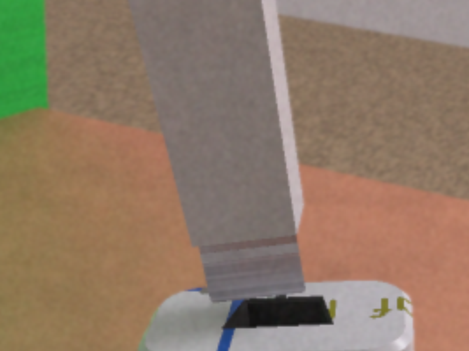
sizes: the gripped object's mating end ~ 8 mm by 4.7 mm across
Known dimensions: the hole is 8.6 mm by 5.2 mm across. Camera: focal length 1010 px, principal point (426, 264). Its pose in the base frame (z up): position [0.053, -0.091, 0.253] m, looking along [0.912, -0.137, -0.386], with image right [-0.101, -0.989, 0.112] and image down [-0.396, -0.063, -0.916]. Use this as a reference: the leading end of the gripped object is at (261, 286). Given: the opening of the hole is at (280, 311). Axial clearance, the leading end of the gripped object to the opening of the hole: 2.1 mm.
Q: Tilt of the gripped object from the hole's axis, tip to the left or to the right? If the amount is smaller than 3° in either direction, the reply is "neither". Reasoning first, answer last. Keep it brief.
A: Tip at (261, 286)
20 mm back along its center line: (216, 53)
If it were straight, that would be at (238, 51)
The difference has a component of 22.5 px to the left
At about 13.11 px/mm, that's 22.5 / 13.11 = 1.7 mm
Its back end leans asin(1.7 / 20) = 5° that way, so its tip points to the right
So: right
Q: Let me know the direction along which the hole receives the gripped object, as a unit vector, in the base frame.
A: [-0.01, -0.14, -0.99]
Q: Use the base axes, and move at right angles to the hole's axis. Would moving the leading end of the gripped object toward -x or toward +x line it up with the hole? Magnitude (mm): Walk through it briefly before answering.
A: Move to the right ≈ 1.4 mm, along [0.08, -0.99, 0.14]
Move away from the viewer ≈ -0.8 mm, along [1.00, 0.08, -0.02]
x: 1.4 × 0.08 + -0.8 × 1.0 = -0.7 mm
So: -x, 0.7 mm
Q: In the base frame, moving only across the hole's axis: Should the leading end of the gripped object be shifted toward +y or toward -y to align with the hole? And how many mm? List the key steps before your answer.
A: Move to the right ≈ 1.4 mm, along [0.08, -0.99, 0.14]
Move away from the viewer ≈ -0.8 mm, along [1.00, 0.08, -0.02]
y: 1.4 × -0.99 + -0.8 × 0.08 = -1.4 mm
So: -y, 1.4 mm
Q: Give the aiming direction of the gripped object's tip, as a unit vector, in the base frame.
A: [-0.01, -0.22, -0.98]
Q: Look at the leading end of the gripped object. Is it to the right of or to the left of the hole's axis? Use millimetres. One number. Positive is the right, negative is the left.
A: -1.4
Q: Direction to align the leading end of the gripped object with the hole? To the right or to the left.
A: right
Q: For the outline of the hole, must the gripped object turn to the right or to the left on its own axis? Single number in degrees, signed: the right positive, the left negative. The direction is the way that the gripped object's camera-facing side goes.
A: 0
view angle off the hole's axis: 65°
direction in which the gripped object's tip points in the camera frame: [0.11, 0.91, 0.39]
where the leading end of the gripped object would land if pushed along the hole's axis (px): (264, 309)
